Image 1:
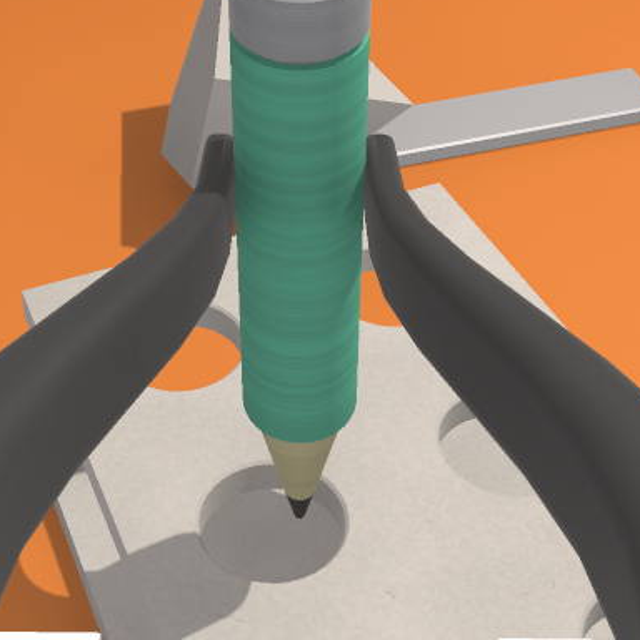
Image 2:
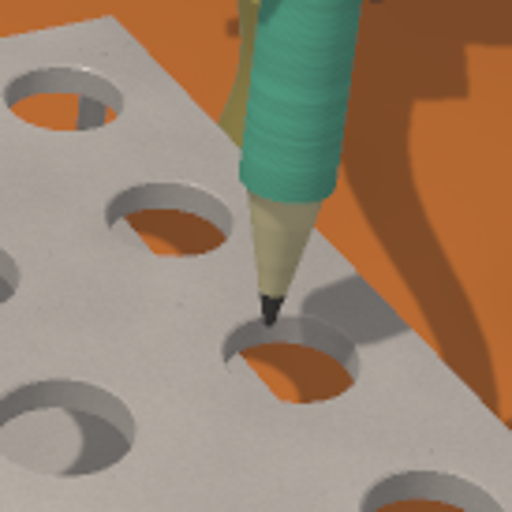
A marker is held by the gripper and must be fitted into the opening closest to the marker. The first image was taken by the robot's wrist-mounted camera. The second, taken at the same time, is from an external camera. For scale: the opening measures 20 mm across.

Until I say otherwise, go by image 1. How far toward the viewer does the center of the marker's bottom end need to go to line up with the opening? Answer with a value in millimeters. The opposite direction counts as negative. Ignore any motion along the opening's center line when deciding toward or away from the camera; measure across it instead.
-2.2
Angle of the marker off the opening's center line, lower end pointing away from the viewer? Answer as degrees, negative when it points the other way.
5
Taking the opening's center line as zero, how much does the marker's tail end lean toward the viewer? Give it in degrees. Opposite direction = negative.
5
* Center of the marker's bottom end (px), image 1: (299, 514)
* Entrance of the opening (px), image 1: (272, 518)
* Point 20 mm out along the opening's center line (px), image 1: (273, 412)
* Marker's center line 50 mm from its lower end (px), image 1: (299, 243)
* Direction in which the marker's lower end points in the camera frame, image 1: [0.02, 0.81, 0.59]
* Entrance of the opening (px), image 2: (292, 355)
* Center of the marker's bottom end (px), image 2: (268, 325)
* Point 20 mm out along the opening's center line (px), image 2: (308, 241)
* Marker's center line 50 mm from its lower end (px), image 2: (309, 11)
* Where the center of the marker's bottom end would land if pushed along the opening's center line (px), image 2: (265, 345)
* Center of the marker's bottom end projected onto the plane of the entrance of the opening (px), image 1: (299, 532)
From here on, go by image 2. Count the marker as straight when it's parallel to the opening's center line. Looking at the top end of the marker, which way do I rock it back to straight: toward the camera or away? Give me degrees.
Toward the camera, 5°
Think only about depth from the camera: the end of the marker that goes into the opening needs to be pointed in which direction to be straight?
Away from the camera
